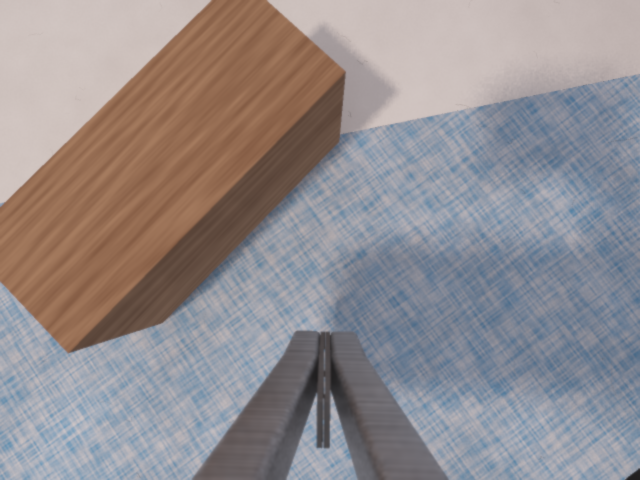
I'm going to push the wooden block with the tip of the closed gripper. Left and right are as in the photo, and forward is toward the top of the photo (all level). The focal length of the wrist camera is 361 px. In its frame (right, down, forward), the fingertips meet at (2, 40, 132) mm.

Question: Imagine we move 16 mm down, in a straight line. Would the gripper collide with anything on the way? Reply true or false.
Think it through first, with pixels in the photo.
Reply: Path of the gripper's tip: (325, 348) to (325, 340)
Height above the table: 35 mm to 19 mm
Nothing is in the way.
Answer: false

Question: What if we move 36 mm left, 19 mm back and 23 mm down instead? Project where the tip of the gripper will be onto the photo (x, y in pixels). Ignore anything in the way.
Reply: (241, 382)

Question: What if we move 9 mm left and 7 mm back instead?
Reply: (300, 369)
